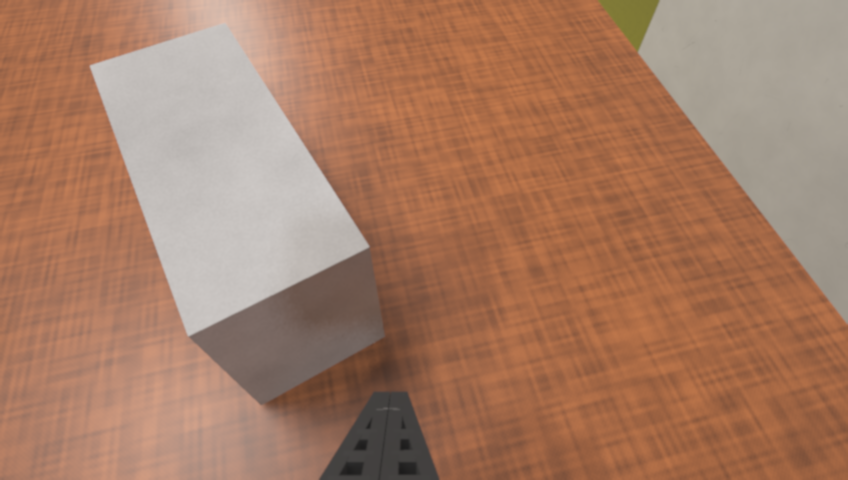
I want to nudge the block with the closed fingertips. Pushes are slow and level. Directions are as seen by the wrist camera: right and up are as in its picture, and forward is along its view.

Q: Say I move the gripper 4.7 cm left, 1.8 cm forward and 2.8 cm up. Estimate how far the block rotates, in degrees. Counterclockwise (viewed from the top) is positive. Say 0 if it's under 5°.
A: -8

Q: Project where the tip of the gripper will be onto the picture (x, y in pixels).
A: (233, 286)
